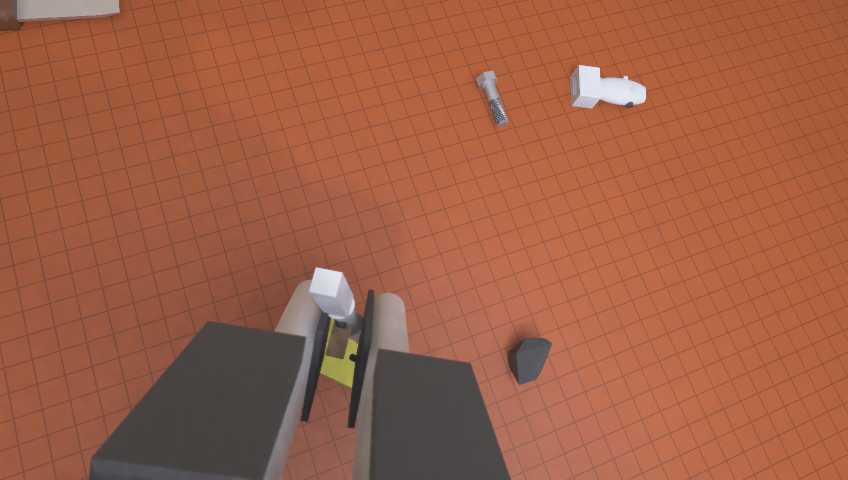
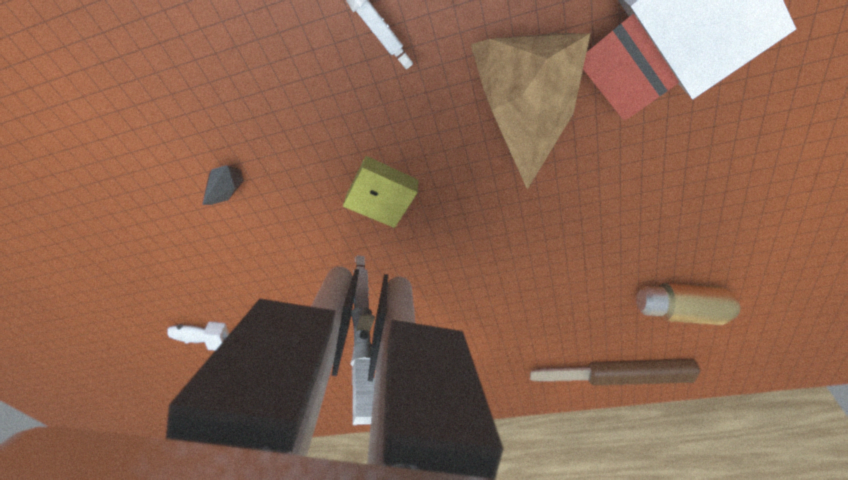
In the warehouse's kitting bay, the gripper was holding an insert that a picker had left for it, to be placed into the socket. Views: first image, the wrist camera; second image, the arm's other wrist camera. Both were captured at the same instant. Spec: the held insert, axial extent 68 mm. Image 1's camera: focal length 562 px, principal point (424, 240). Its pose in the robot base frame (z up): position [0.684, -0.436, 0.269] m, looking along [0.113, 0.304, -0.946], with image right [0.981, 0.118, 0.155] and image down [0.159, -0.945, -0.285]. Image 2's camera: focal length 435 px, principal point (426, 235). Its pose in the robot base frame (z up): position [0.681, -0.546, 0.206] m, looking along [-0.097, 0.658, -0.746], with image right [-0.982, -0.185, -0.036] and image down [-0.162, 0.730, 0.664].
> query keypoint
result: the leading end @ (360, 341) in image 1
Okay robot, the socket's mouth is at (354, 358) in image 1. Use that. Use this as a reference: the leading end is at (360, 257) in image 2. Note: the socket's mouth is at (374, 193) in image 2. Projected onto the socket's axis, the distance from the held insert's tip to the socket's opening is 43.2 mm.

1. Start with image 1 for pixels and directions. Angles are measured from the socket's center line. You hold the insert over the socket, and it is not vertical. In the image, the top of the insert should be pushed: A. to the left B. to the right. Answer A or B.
B
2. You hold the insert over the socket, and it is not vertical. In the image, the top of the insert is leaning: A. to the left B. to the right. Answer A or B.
A
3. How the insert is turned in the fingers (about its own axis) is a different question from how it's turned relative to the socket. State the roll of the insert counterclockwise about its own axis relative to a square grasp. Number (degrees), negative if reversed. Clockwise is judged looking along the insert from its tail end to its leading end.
-4
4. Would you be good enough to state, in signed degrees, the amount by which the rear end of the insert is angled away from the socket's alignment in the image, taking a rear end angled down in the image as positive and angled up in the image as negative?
-5°
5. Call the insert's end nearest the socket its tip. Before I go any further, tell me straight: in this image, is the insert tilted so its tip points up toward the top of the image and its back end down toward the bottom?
No
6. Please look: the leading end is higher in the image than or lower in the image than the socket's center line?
higher
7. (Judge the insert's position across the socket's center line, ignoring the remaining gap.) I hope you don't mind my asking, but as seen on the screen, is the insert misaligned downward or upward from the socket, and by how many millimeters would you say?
Upward, 1.9 mm
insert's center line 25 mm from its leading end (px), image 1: (351, 324)
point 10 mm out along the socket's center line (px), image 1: (355, 356)
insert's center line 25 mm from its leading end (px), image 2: (361, 306)
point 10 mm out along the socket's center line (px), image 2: (371, 205)
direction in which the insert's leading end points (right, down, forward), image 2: [-0.12, -0.73, 0.68]
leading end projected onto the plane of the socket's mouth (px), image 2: (373, 196)
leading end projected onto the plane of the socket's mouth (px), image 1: (355, 353)
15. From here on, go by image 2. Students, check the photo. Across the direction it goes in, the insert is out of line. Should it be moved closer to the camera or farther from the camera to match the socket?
Closer
